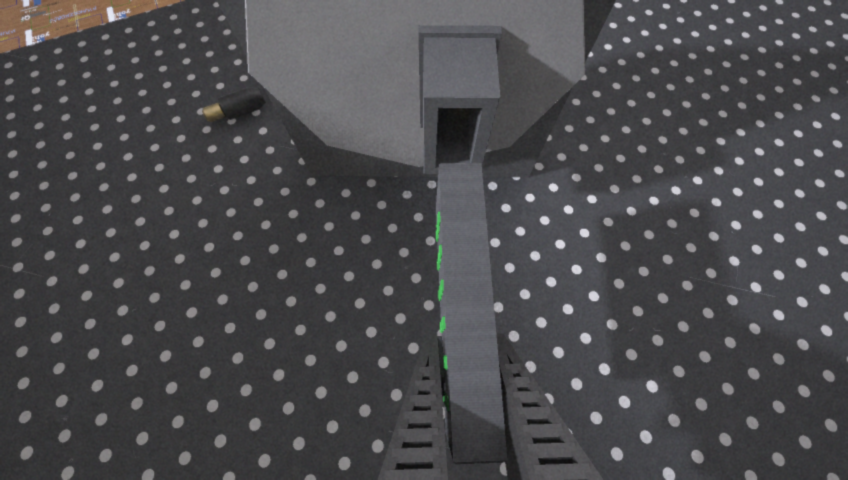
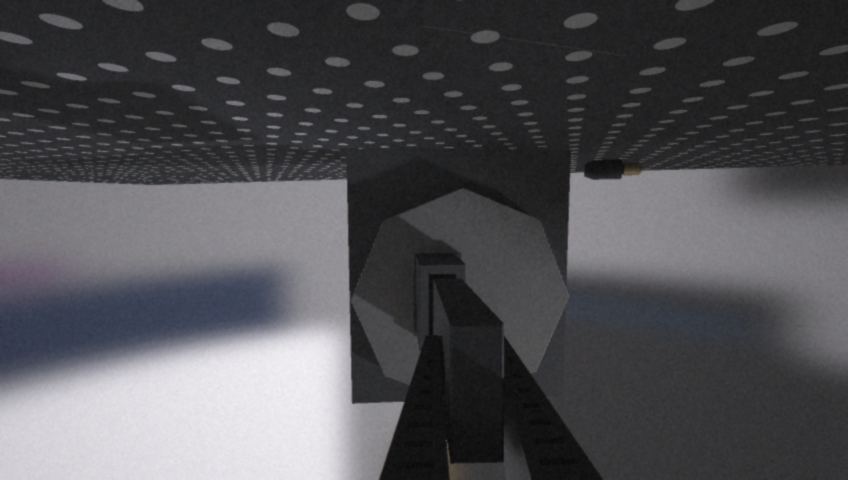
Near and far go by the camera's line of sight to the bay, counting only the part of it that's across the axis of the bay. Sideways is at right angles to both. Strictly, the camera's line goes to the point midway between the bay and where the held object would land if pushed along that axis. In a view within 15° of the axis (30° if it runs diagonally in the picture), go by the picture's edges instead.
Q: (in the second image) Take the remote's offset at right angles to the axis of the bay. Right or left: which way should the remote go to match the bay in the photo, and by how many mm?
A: Left, 1.1 mm

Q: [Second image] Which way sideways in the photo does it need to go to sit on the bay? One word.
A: left

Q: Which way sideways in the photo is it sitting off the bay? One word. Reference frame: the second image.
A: right

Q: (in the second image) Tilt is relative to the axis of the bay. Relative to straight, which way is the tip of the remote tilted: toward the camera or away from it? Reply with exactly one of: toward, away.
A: away

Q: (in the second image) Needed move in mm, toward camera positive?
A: -1.7 mm
